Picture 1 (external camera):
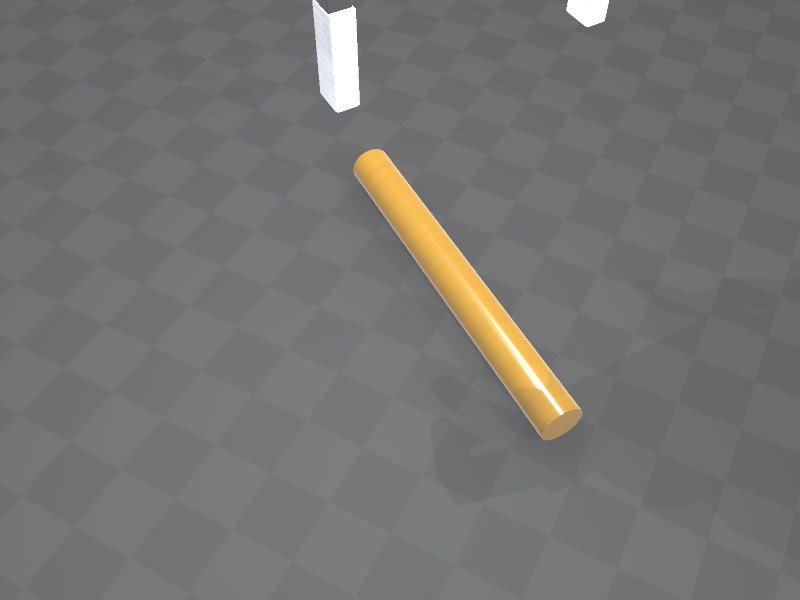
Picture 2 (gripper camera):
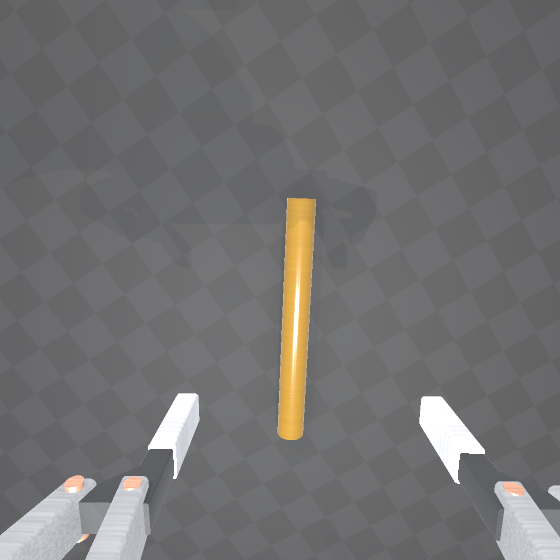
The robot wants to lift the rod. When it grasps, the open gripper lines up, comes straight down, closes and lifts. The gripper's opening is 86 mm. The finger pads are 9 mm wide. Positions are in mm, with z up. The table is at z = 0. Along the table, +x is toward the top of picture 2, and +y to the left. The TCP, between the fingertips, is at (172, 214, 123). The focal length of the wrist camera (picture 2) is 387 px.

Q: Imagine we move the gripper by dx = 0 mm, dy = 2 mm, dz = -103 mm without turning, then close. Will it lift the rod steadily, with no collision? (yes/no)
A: no

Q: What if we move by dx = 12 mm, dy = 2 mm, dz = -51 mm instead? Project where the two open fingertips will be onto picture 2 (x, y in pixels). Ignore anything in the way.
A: (216, 333) and (383, 335)

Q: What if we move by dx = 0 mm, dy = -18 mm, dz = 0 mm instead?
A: (245, 407) and (466, 410)

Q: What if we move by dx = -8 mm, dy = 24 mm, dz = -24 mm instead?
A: (158, 396) and (347, 399)
